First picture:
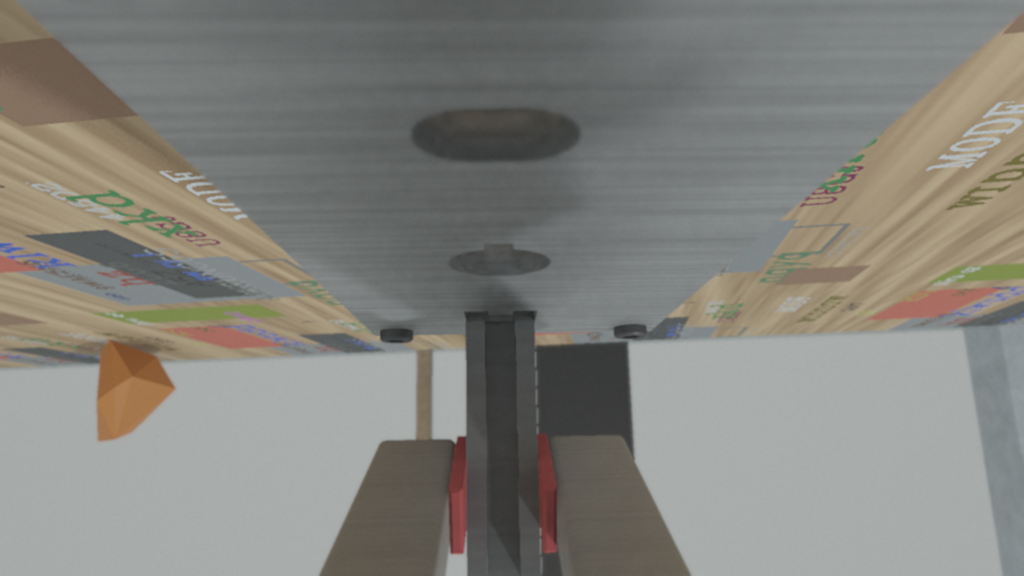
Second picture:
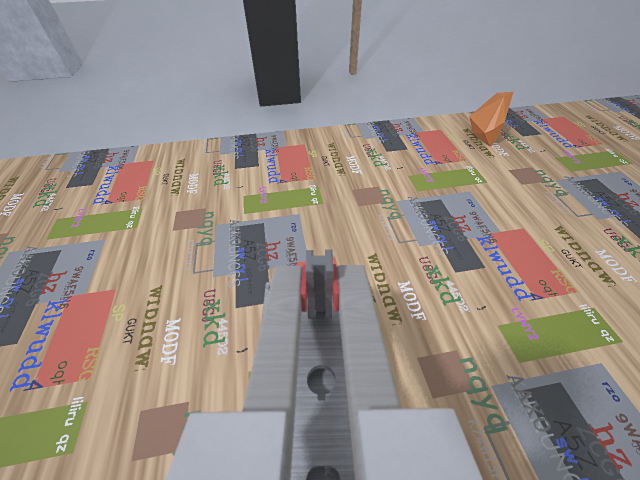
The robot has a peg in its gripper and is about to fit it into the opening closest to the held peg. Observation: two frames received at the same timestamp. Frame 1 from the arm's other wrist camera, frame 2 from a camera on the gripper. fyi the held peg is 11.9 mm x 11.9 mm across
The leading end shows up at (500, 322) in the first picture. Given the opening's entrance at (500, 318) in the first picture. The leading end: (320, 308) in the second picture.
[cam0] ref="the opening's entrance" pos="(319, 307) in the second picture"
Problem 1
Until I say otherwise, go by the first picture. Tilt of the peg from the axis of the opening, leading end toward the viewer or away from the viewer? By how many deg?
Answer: 0.0 degrees

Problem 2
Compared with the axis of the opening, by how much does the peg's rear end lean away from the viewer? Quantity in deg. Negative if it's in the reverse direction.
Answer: 0.0
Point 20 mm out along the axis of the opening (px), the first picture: (502, 429)
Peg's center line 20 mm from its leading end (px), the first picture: (501, 435)
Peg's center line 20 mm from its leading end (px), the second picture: (319, 288)
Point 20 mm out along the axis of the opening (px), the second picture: (319, 287)
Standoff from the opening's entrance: 0.001 m
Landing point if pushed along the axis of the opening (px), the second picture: (320, 308)
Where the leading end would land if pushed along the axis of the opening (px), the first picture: (500, 317)
